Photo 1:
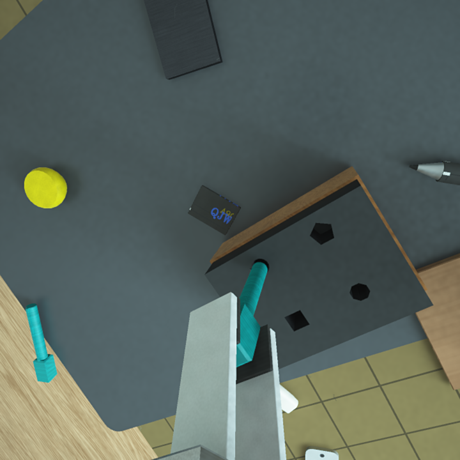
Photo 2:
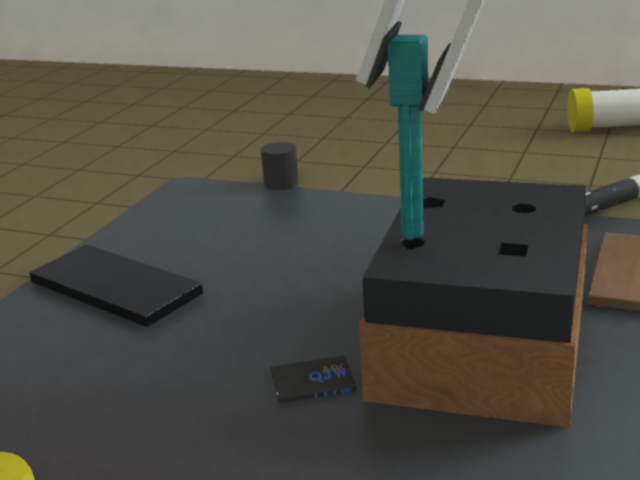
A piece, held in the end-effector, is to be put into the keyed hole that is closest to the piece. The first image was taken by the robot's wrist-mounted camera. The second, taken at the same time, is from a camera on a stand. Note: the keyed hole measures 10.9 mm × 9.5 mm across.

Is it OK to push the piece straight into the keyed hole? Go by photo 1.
Yes. It's lined up and straight, so slide it straight in.
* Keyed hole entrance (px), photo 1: (260, 266)
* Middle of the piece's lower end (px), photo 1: (259, 269)
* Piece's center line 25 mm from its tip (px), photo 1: (252, 289)
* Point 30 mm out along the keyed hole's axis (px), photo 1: (251, 290)
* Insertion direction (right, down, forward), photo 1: [0.22, -0.30, 0.93]
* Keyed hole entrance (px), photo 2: (412, 242)
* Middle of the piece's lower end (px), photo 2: (412, 233)
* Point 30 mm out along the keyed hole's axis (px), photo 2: (410, 171)
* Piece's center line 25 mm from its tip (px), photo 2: (411, 175)
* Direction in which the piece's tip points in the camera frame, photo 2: [0.07, 0.90, 0.43]
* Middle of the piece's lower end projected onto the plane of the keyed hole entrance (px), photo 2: (412, 242)
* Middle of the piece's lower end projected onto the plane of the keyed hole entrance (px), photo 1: (260, 266)
